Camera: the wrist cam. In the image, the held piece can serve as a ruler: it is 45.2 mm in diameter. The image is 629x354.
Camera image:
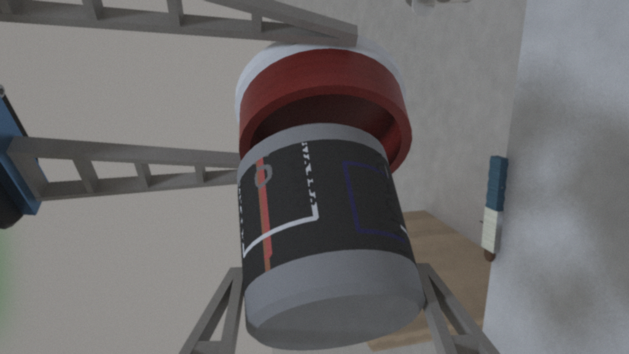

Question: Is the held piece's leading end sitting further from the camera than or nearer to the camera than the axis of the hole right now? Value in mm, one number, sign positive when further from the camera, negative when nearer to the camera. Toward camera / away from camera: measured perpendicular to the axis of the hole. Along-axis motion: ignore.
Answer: 0.3

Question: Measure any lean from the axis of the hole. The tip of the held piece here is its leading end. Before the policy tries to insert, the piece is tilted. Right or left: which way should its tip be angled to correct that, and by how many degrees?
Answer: Right, 3 degrees

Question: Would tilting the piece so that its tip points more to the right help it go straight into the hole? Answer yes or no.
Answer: yes

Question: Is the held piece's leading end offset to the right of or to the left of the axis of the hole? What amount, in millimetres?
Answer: Left, 5.0 mm

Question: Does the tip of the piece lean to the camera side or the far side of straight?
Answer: It leans to the camera side, by 4°.
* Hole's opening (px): (326, 150)
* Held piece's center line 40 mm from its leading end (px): (332, 292)
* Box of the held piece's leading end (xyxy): [243, 123, 378, 203]
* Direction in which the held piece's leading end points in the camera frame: [-0.14, -0.82, 0.55]
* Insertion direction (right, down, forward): [-0.08, -0.79, 0.60]
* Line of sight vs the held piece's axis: 55 degrees
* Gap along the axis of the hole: 5.8 mm
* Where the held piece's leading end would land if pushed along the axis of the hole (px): (310, 152)
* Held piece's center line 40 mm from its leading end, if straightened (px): (323, 289)
